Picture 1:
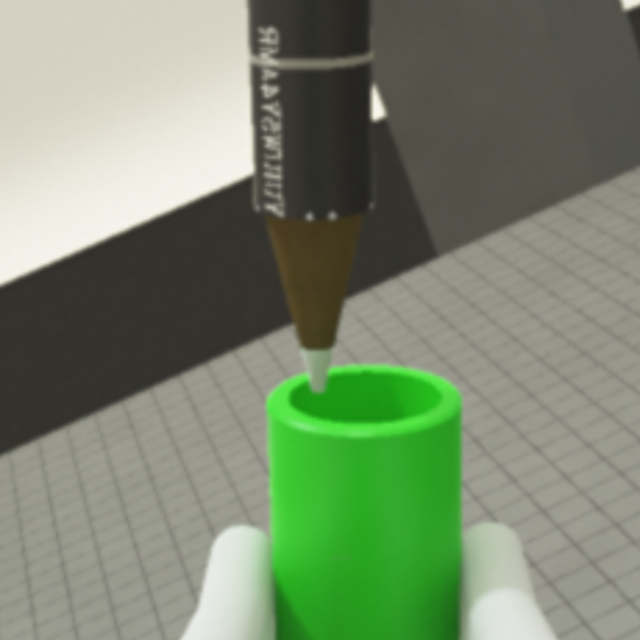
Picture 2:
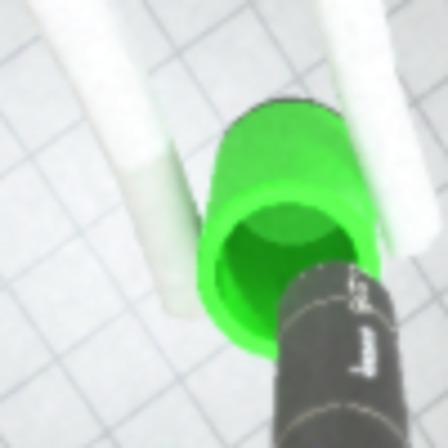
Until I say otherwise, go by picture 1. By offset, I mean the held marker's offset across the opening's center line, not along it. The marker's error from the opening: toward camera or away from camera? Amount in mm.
Away from camera, 1.5 mm.

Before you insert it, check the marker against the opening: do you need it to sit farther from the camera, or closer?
Closer

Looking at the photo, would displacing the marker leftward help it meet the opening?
No

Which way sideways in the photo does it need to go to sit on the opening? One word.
right
